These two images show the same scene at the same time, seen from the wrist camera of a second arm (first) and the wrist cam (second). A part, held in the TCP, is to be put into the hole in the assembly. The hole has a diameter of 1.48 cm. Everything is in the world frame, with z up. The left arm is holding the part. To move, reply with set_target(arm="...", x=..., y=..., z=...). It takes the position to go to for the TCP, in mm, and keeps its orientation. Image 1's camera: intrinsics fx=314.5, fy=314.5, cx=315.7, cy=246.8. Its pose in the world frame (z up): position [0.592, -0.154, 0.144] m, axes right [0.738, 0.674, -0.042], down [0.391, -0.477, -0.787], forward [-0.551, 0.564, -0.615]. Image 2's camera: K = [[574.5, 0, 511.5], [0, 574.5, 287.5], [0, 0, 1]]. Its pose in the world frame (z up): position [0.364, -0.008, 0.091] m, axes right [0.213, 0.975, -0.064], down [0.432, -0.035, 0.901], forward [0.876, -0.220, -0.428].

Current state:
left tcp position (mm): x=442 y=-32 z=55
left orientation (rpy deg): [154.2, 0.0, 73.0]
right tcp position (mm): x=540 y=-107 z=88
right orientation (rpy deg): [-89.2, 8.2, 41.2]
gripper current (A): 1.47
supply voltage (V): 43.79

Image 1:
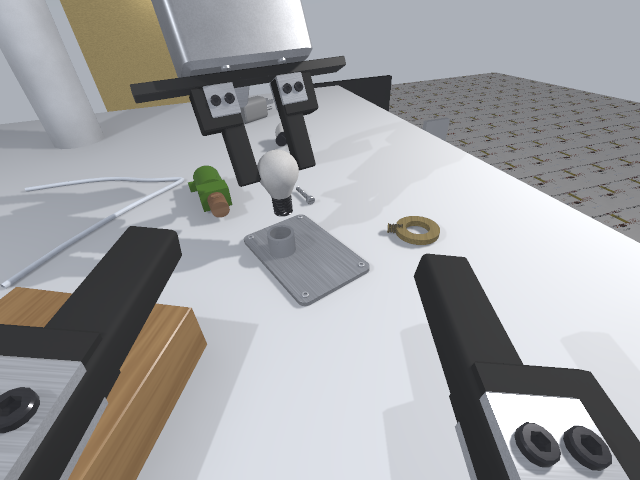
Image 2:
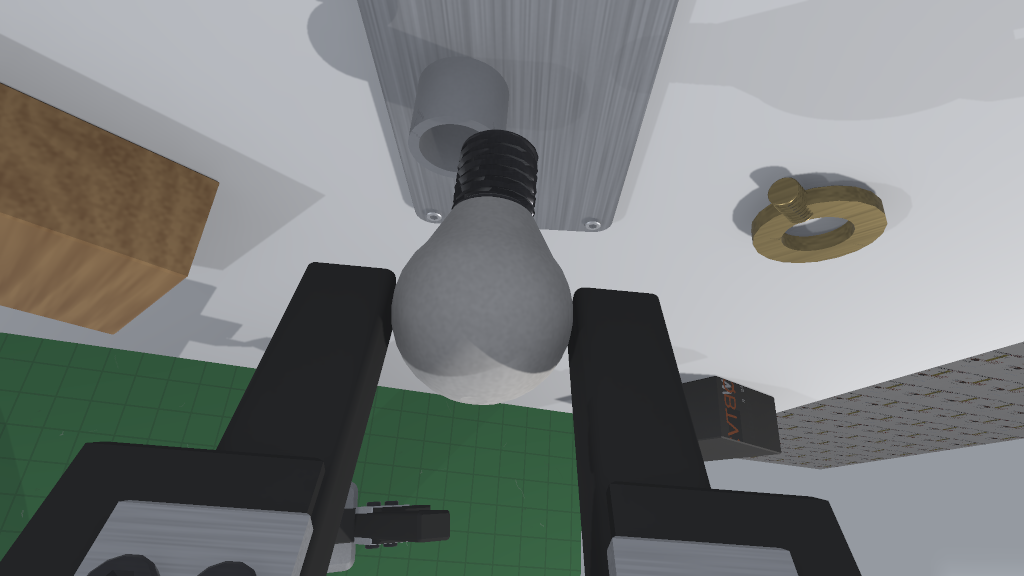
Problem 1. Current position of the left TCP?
x=442 y=-32 z=55
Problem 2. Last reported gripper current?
1.47 A
